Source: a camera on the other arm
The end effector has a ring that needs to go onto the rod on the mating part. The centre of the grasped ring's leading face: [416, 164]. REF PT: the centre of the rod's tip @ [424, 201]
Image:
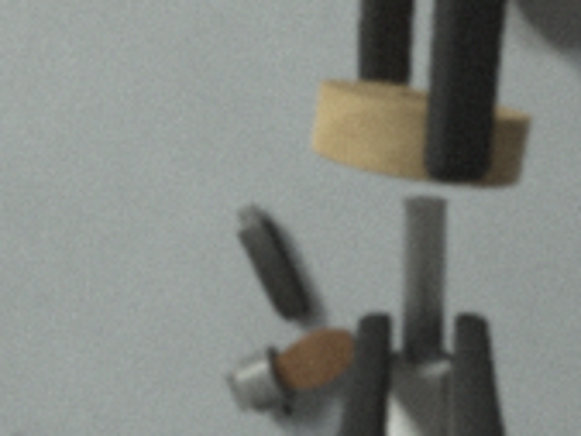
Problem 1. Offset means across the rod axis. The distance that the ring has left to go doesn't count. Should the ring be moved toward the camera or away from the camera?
away from the camera

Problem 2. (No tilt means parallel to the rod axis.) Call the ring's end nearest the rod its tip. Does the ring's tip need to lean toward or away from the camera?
It needs to lean away from the camera.

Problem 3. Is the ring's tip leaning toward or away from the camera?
It's leaning toward the camera.

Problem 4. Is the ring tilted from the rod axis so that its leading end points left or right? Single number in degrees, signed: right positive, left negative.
-9

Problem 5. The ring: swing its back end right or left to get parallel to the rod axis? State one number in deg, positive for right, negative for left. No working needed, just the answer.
-9

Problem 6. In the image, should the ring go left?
No
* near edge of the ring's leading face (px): [416, 181]
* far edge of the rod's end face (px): [424, 196]
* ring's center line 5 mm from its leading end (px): [422, 127]
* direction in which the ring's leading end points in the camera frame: [-0.16, 0.94, 0.29]
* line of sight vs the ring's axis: 82 degrees
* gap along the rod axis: 6 mm
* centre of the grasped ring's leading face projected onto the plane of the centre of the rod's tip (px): [415, 207]
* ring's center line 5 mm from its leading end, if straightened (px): [416, 127]
